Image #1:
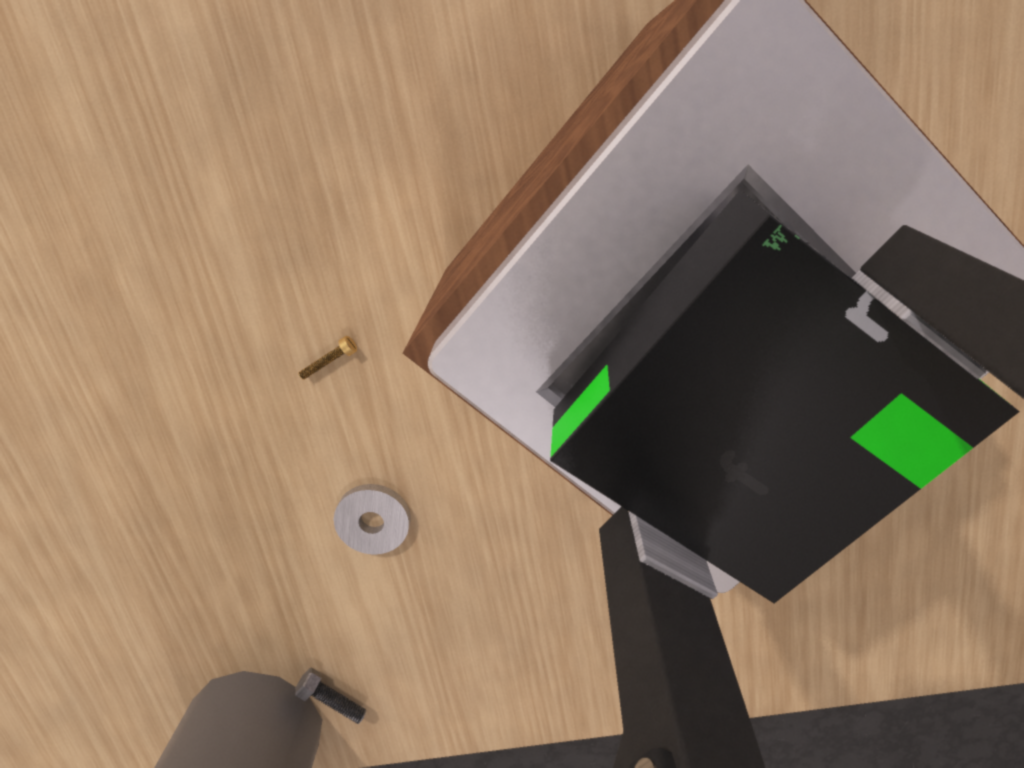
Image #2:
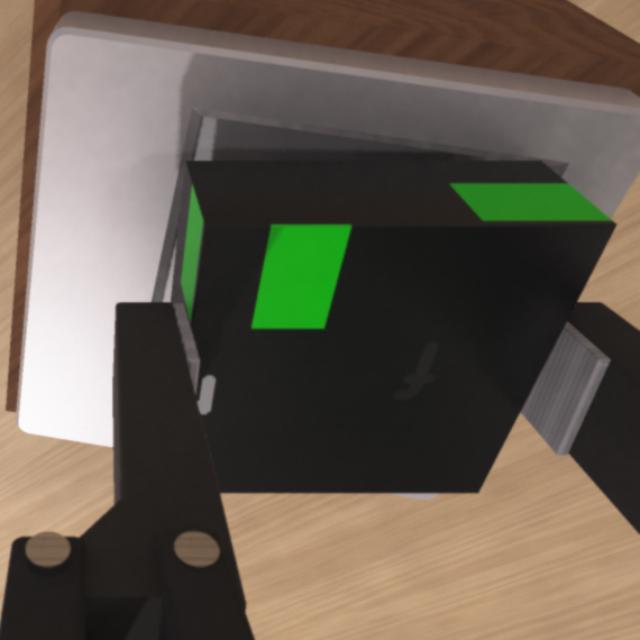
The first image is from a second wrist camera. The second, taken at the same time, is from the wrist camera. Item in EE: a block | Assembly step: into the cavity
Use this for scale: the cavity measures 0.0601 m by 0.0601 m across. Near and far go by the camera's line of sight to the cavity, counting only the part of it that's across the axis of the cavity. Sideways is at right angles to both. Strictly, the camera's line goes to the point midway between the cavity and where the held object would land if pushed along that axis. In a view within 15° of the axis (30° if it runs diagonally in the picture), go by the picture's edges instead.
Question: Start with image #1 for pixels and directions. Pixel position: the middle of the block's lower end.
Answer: (746, 386)
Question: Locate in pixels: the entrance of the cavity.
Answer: (738, 377)
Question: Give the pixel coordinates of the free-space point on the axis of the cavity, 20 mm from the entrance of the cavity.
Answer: (770, 412)
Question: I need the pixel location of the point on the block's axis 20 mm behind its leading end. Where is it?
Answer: (770, 434)
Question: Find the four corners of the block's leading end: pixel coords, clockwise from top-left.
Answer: (739, 189), (957, 361), (750, 538), (553, 408)
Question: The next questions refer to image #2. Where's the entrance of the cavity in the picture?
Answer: (321, 287)
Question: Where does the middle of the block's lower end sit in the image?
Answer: (325, 303)
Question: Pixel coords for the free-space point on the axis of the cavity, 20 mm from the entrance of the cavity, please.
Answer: (337, 351)
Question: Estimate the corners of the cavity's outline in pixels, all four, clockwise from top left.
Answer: (201, 120), (551, 171), (416, 420), (144, 375)
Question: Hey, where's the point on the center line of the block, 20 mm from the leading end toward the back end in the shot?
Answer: (358, 373)
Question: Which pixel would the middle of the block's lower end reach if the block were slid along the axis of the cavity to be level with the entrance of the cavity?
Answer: (321, 287)
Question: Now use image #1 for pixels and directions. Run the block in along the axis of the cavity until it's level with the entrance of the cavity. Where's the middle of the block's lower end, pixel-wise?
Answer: (738, 377)
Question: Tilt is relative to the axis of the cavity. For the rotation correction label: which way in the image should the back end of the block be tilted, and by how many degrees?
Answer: Right, 4.9°
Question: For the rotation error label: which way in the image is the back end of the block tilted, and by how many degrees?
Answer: Left, 4.9°
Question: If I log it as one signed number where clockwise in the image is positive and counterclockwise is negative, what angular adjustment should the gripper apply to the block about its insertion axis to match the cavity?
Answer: 5.7°
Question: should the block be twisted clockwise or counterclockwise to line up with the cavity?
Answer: clockwise
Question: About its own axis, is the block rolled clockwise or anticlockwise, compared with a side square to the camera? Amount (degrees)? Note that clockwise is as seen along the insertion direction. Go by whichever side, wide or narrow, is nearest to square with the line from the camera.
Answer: Anticlockwise, 24.3°
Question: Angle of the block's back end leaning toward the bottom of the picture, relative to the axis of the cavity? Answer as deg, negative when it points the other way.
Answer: 5.9
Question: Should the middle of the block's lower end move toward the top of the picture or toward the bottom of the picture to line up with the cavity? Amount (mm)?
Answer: 0.0 mm
